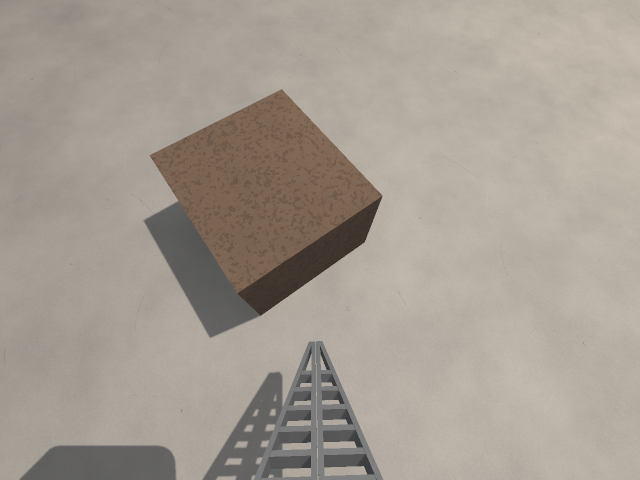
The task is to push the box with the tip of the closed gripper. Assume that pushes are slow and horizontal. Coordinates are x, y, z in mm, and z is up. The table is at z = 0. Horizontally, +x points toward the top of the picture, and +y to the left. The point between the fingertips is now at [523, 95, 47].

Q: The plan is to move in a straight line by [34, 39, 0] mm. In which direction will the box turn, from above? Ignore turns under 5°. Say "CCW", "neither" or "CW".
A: CW
